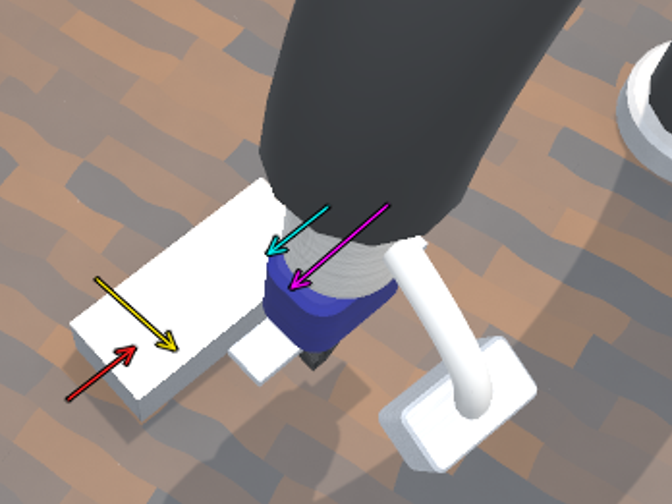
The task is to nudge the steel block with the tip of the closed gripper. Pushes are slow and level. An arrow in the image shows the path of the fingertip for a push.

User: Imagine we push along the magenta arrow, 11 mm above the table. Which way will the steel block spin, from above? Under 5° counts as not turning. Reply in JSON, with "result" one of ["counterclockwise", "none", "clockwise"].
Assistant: {"result": "clockwise"}
